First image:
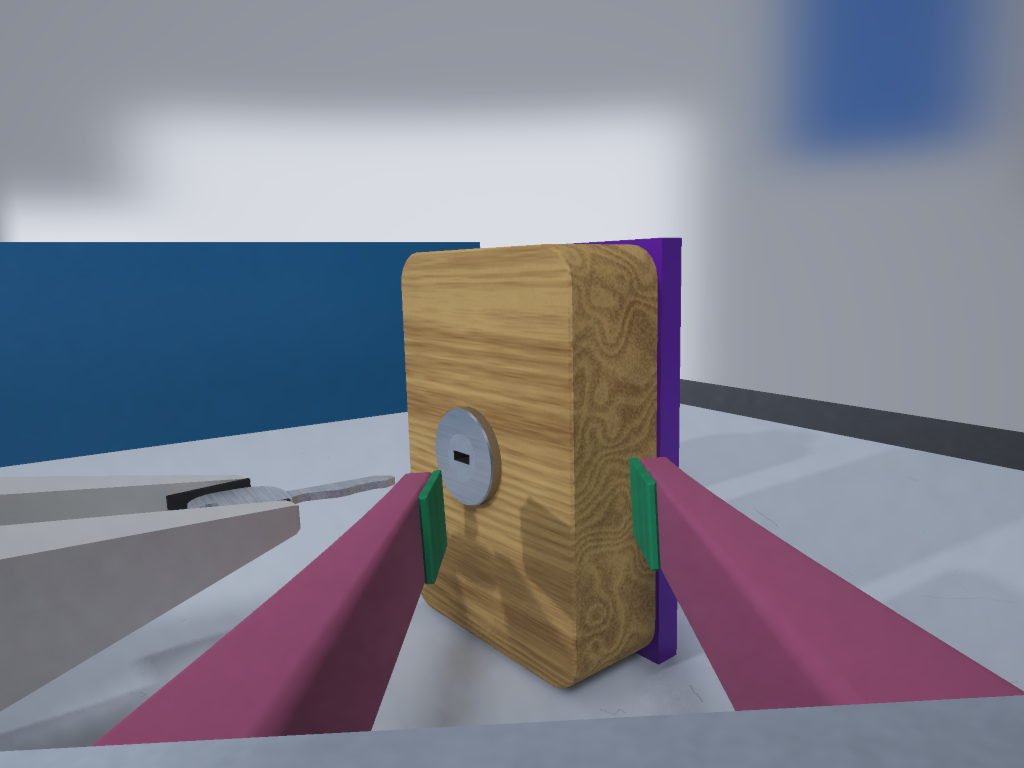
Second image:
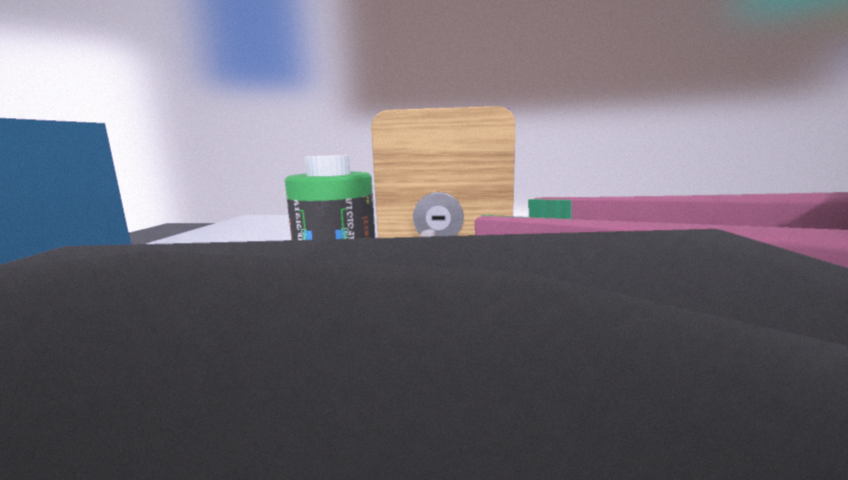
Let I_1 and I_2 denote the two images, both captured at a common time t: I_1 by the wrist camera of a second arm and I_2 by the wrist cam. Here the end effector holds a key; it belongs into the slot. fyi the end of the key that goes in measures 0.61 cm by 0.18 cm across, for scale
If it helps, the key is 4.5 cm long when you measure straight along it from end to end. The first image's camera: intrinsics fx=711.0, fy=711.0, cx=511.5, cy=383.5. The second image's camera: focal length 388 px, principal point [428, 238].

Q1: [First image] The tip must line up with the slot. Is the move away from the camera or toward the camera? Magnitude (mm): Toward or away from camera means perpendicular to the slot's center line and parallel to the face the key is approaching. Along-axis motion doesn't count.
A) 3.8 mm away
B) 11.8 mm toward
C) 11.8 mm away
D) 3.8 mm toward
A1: D

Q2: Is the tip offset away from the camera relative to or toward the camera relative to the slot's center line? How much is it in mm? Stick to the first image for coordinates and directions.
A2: 3.8 mm away

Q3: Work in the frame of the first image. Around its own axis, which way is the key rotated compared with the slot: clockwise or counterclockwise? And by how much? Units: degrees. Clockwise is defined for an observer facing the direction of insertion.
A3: 0°

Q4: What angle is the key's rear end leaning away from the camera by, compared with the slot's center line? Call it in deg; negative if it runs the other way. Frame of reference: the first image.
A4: 5

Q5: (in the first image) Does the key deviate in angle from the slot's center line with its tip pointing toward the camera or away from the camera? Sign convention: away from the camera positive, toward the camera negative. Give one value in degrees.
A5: -5

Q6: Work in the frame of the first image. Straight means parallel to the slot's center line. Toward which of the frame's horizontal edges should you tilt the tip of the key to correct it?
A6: Toward the top edge
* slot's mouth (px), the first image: [461, 457]
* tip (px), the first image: [393, 479]
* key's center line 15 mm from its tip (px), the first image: [332, 490]
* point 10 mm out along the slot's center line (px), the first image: [427, 464]
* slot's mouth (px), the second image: [438, 218]
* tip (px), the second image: [430, 231]
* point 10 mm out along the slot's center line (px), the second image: [437, 222]
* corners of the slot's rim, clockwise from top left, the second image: [431, 215], [445, 215], [445, 220], [431, 220]
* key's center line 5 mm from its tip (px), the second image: [429, 234]
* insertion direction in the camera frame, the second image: [0.05, -0.24, 0.97]
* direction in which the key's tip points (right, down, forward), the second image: [0.14, -0.23, 0.96]
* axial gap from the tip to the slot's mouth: 17.9 mm
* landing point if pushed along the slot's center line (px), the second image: [432, 223]
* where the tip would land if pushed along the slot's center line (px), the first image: [455, 465]
